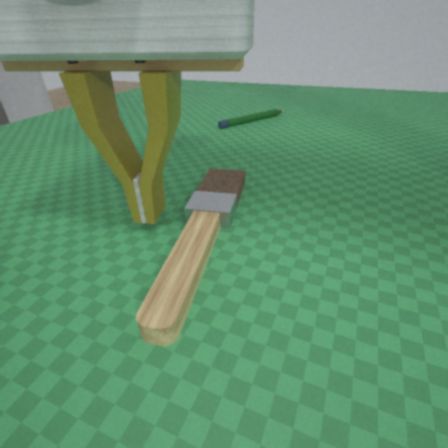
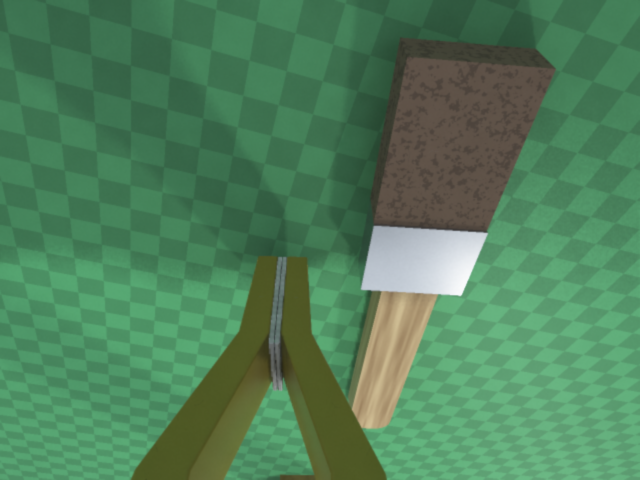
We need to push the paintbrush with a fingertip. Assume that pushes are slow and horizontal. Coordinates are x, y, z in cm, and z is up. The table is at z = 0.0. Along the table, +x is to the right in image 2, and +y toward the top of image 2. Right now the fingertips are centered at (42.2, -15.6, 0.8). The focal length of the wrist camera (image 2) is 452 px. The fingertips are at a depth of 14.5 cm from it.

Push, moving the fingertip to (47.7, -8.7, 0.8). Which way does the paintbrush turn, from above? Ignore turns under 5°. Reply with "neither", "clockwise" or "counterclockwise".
clockwise

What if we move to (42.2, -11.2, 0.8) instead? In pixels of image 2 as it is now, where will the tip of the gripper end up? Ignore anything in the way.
(273, 166)

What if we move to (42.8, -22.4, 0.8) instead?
(305, 392)
